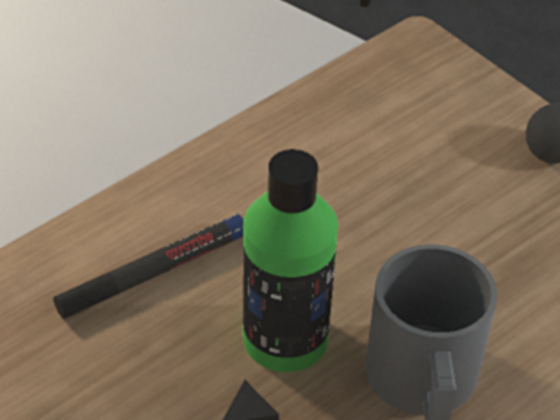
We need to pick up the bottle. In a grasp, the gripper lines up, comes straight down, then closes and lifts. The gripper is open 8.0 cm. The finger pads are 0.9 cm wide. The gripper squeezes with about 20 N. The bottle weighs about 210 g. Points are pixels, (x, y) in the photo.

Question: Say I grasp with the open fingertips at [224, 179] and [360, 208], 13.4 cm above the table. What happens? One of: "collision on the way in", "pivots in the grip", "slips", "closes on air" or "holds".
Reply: holds
